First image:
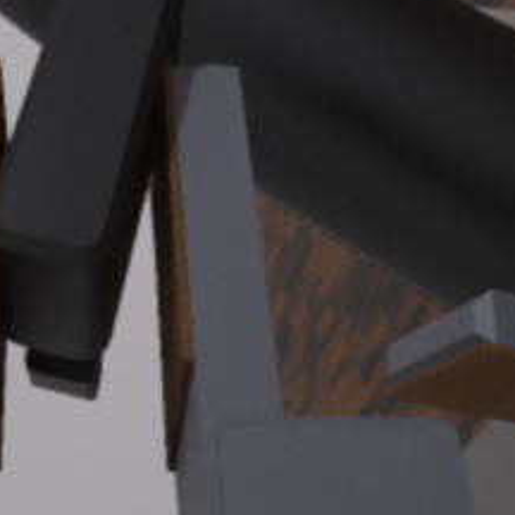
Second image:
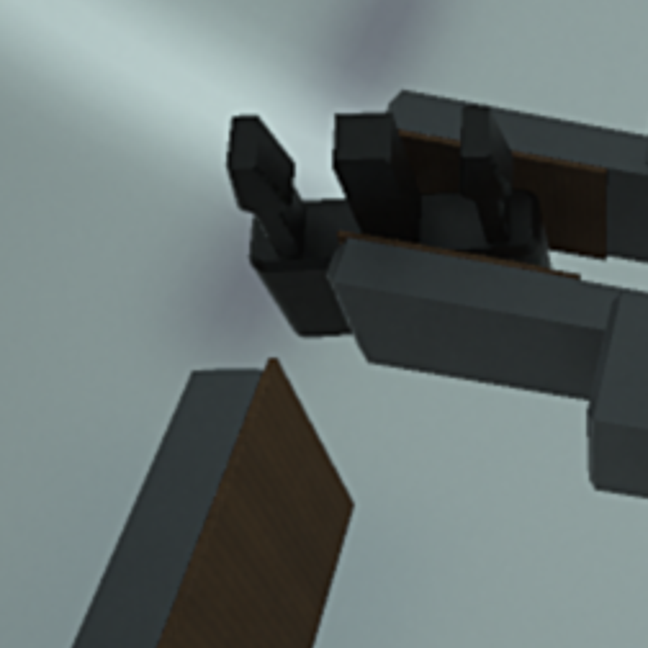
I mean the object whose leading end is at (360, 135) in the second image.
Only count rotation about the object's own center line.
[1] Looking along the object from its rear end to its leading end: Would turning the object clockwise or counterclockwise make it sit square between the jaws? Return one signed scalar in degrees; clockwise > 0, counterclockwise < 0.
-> -14

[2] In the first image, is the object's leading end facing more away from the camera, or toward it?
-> away

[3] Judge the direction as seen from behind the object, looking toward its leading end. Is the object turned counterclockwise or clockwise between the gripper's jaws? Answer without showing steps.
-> clockwise
